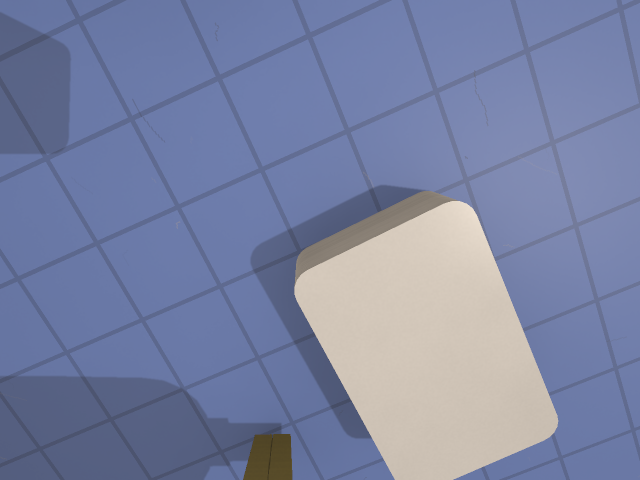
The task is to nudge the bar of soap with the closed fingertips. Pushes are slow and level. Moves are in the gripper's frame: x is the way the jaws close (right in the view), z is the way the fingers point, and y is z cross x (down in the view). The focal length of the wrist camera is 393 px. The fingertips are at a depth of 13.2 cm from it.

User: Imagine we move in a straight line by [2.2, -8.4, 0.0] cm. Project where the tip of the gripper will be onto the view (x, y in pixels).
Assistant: [346, 206]

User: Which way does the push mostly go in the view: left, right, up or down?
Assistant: up

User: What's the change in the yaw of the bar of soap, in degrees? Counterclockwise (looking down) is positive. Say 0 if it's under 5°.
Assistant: -27

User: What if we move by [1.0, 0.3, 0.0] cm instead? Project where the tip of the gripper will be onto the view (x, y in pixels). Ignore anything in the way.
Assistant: [302, 461]
